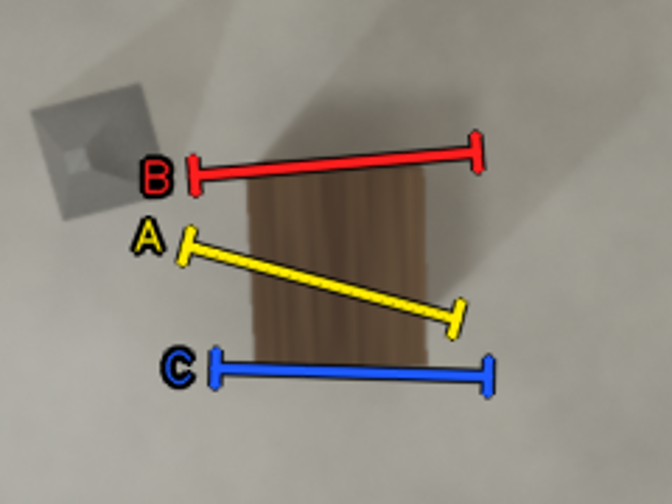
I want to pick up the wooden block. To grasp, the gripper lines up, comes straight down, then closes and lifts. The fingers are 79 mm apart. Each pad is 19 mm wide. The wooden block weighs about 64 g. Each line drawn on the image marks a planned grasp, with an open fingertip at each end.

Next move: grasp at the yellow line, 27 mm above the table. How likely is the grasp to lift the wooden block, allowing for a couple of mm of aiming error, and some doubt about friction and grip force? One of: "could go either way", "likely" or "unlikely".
likely
